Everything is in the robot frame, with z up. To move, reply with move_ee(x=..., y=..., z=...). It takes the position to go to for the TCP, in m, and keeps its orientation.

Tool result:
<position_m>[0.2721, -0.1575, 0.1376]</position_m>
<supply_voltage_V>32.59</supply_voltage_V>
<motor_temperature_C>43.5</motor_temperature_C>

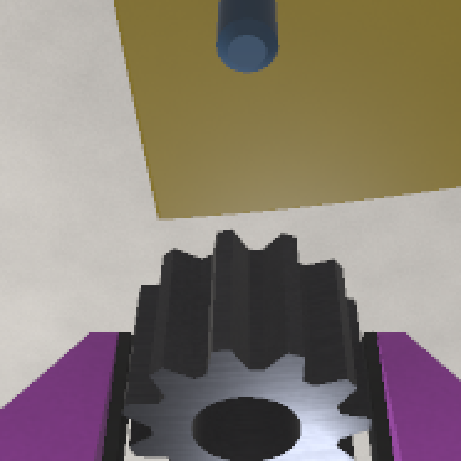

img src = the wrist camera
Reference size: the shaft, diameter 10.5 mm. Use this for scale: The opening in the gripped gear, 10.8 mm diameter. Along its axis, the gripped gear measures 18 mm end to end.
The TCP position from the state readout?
[0.2721, -0.1575, 0.1376]

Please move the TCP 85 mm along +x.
move_ee(x=0.3571, y=-0.1575, z=0.1376)

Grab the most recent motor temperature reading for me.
43.5 C
